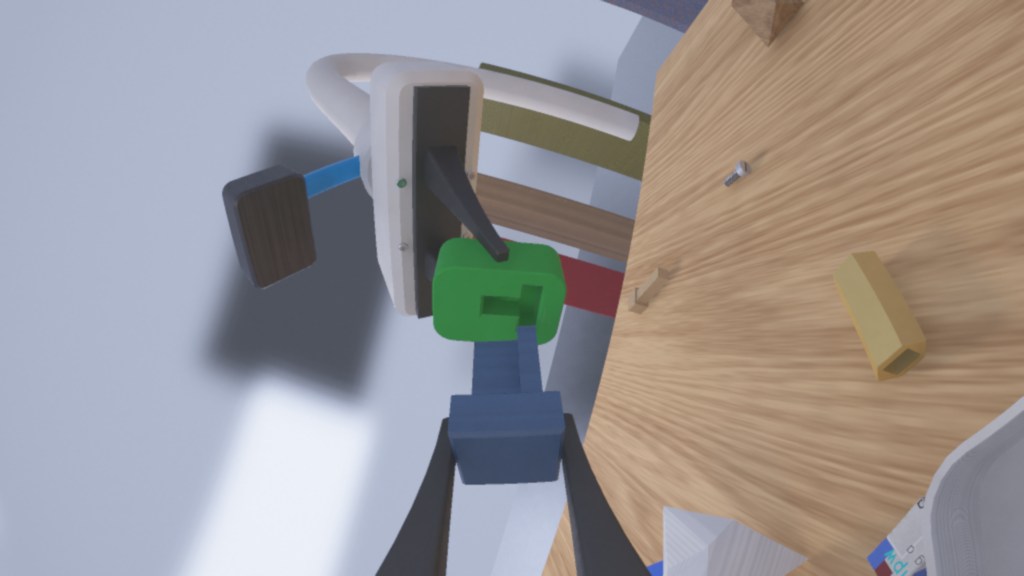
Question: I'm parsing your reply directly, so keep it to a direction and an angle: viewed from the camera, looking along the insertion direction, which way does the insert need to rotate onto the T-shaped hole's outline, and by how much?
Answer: clockwise 8°
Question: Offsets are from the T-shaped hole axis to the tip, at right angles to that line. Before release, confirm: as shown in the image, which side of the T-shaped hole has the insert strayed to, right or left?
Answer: Left
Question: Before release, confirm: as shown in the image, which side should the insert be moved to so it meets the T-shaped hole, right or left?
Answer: Right
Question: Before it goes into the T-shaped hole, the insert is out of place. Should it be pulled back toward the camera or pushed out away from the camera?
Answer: Pulled back
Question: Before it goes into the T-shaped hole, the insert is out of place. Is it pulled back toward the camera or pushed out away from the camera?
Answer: Pushed out
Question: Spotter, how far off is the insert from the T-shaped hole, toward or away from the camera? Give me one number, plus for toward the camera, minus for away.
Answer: -2 mm
